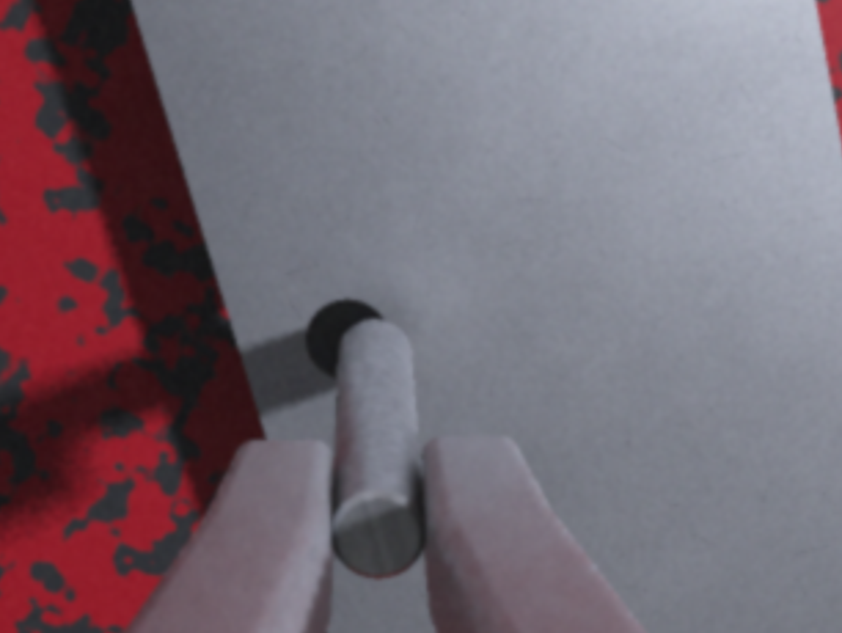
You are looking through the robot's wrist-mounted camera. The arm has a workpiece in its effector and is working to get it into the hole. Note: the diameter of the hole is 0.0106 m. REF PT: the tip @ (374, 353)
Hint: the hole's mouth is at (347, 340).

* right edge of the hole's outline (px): (389, 340)
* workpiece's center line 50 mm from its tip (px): (377, 510)
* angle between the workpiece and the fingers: 0°
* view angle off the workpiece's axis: 17°
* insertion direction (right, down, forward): [0.00, -0.32, 0.95]
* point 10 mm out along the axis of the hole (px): (346, 364)
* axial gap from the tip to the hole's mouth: 5.5 mm
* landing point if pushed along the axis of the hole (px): (374, 340)
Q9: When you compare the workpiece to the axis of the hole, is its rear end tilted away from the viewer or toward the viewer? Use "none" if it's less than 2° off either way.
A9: none
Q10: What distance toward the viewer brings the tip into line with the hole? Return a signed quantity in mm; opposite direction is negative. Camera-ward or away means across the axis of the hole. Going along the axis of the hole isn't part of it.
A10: 0.0
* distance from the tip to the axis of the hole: 3.4 mm
